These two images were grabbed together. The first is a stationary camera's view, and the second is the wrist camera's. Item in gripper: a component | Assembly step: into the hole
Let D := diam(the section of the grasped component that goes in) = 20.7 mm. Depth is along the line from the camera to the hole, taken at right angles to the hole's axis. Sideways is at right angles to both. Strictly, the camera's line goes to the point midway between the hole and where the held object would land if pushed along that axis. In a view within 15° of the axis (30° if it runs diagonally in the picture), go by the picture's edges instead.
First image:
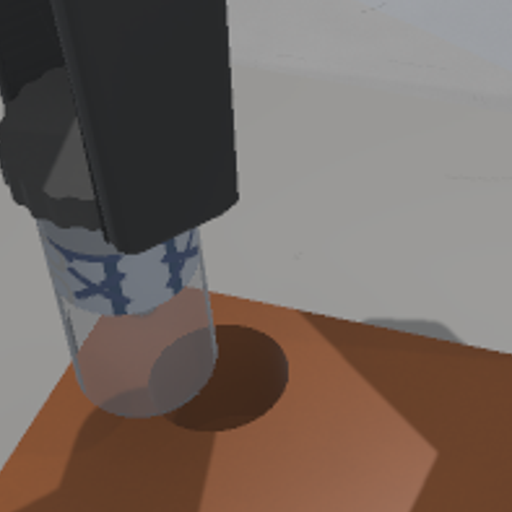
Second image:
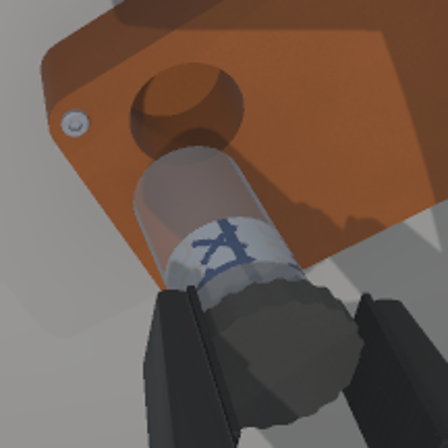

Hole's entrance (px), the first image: (218, 376)
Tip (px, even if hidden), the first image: (147, 361)
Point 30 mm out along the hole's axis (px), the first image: (194, 231)
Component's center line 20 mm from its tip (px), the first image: (129, 273)
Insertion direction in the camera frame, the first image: [0.06, 0.82, 0.58]
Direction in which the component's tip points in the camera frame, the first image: [0.03, 0.75, 0.66]
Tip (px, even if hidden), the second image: (186, 191)
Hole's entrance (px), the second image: (186, 115)
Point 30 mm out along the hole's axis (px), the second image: (218, 196)
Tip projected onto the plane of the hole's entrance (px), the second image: (176, 164)
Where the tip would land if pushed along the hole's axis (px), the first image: (156, 408)

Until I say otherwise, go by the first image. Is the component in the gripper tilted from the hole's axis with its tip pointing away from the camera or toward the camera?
Away

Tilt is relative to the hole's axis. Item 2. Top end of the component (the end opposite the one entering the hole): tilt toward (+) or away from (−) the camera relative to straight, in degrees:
6.4°

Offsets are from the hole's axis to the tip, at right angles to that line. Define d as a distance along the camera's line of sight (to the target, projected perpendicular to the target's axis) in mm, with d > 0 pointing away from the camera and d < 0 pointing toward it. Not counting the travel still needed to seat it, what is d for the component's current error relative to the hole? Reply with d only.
-3.7

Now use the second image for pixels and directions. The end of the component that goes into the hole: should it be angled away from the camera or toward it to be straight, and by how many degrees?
Away from the camera, 4.5°

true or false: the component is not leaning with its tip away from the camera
true
